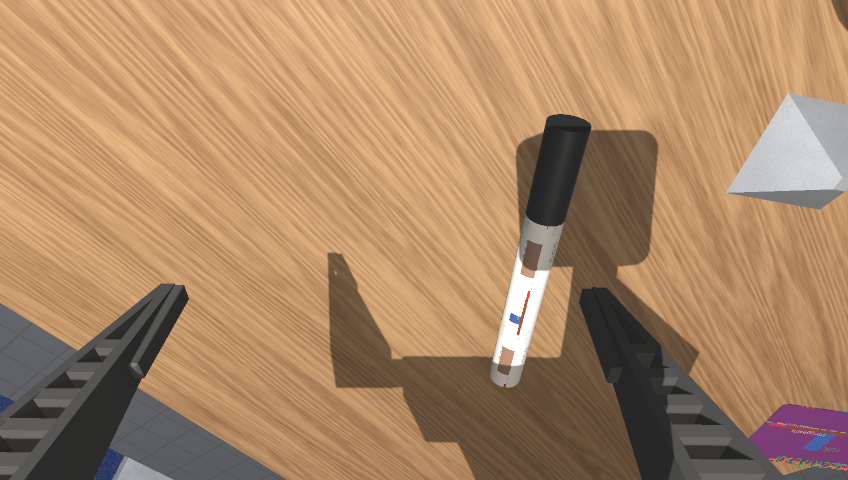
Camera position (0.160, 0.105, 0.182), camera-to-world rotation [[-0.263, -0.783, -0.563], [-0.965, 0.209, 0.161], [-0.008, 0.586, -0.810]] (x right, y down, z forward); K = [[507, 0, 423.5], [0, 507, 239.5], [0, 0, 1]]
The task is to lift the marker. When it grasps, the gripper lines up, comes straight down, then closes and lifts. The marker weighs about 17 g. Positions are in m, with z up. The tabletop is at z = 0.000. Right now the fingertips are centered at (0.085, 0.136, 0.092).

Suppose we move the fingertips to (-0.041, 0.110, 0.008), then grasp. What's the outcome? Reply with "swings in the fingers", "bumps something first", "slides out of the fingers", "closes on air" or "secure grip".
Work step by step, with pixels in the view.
Open fingertips: (429, 350) and (614, 352)
Their height above the table: 0.008 m
Way in: clear.
The fingers overlap it by 0.008 m from their tips.
Width at the pads: 0.015 m
Once gripped, the pads press on it about 5° from head-on.
Weight: about 17 g
Center of mass: (531, 271), 0.052 m horizontally from the middle of where it's gripped
The pads can hold that.
Answer: secure grip

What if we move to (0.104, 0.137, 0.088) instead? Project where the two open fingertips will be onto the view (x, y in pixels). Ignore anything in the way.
(147, 220) and (565, 223)

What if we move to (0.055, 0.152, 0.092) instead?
(195, 381) and (533, 384)
